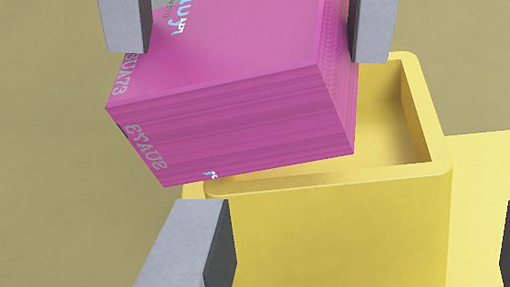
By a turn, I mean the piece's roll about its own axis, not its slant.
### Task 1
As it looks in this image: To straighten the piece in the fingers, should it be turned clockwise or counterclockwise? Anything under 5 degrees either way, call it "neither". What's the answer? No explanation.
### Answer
Counterclockwise
